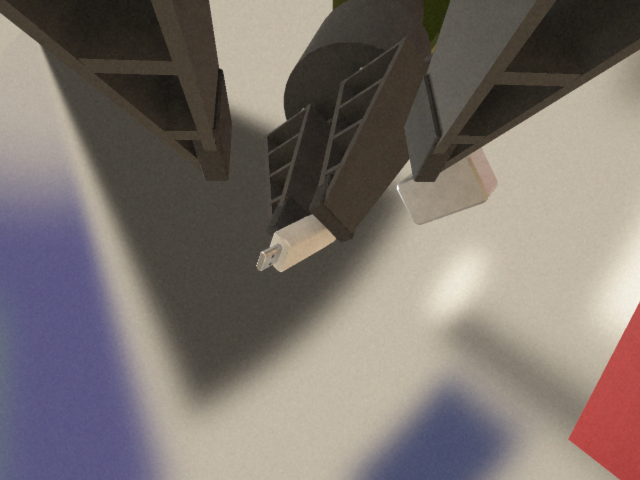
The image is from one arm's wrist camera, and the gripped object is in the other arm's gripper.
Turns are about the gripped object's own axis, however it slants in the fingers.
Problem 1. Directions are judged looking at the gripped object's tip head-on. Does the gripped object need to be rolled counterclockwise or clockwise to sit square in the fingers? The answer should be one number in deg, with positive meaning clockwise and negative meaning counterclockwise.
31
